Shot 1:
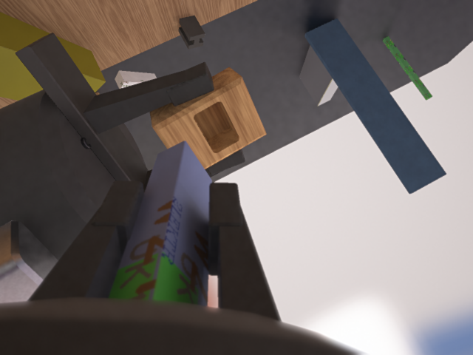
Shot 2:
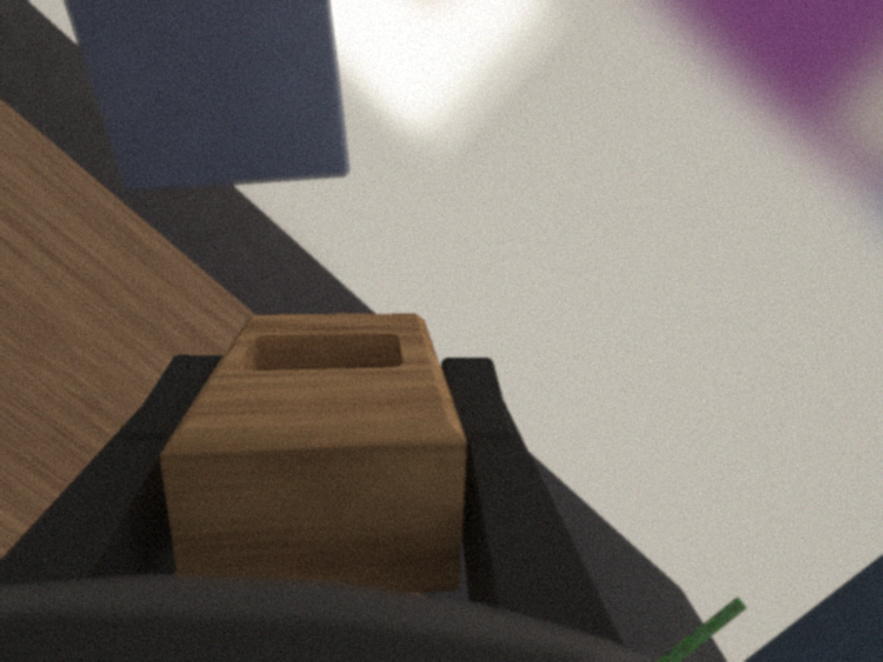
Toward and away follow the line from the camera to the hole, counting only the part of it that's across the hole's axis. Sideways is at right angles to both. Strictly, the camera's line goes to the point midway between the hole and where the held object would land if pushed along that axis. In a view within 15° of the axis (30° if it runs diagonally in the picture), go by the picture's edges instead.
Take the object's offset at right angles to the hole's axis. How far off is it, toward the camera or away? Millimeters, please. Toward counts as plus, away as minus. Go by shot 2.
+16.3 mm
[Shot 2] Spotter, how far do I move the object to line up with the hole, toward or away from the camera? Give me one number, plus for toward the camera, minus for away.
-16.3 mm
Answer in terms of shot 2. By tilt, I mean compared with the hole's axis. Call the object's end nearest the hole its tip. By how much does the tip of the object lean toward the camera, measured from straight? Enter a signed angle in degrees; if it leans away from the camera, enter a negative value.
-12.6°
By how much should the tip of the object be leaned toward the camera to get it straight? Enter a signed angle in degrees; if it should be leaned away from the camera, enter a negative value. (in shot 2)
12.6°
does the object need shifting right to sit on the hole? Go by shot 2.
yes
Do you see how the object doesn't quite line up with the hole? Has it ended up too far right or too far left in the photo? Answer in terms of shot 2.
It's ended up too far left.
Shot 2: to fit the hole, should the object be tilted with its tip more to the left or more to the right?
left
